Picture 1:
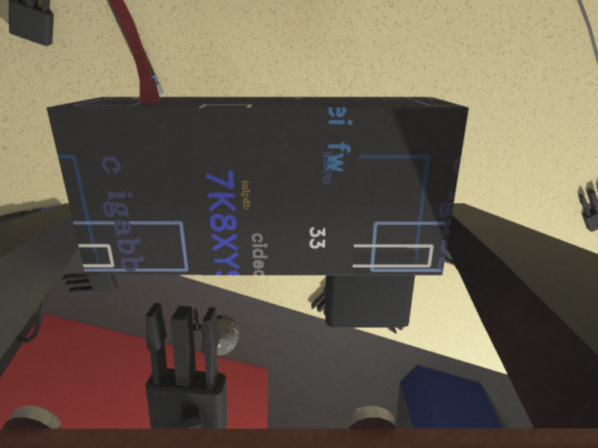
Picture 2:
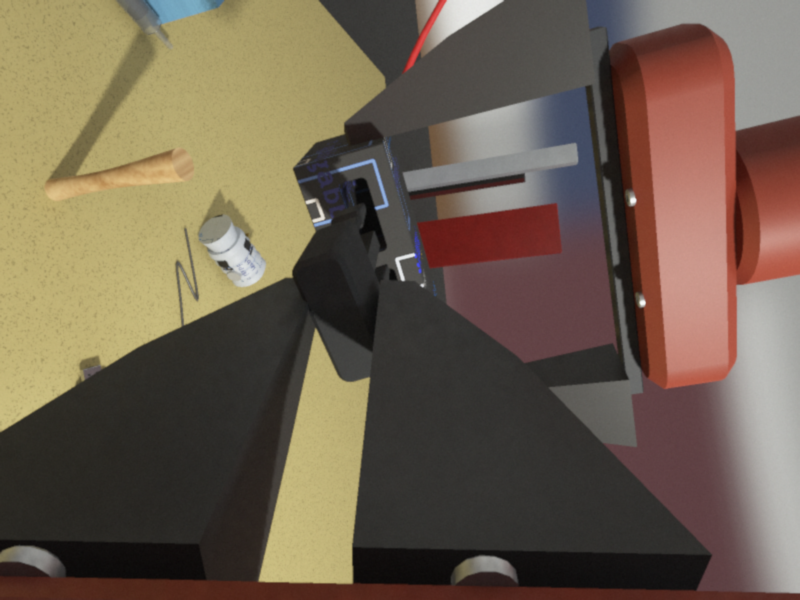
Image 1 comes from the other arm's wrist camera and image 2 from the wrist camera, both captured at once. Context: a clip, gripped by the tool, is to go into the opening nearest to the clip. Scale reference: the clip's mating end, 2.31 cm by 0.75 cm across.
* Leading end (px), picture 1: (181, 311)
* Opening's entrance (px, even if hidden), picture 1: (171, 255)
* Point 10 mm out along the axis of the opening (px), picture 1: (175, 283)
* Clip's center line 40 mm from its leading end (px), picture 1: (188, 403)
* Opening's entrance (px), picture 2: (363, 217)
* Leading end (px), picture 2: (364, 241)
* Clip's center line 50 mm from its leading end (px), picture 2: (341, 318)
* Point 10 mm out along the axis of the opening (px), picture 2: (361, 228)
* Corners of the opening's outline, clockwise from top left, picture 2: (337, 184), (365, 176), (388, 249), (361, 256)
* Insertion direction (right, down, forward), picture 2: [0.01, -0.44, 0.90]
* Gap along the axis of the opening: 20 mm
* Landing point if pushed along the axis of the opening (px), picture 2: (368, 220)
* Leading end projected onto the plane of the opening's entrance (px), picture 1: (174, 257)
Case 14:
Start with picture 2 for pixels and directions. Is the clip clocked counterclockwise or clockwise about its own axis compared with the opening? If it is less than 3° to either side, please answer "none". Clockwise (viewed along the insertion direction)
Counterclockwise
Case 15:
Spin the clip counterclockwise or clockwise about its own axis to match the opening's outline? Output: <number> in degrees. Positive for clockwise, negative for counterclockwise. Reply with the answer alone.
3.7
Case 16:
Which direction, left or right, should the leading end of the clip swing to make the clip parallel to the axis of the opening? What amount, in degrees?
Left, 1.5°
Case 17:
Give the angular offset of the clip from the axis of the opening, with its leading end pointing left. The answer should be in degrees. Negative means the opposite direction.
-1.5
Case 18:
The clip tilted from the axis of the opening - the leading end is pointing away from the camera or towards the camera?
Away
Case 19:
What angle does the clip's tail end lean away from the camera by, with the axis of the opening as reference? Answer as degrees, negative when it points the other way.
-2.4
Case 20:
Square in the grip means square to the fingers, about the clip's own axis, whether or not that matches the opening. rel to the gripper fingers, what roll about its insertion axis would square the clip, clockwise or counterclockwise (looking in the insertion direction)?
clockwise
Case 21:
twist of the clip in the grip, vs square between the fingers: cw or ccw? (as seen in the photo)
ccw
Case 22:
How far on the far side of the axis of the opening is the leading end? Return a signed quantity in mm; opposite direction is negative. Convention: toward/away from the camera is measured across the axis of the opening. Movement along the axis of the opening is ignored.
0
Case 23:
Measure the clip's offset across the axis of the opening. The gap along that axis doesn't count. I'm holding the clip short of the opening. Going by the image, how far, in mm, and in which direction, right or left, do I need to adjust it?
2 mm, left
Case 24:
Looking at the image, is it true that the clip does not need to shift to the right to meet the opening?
Yes
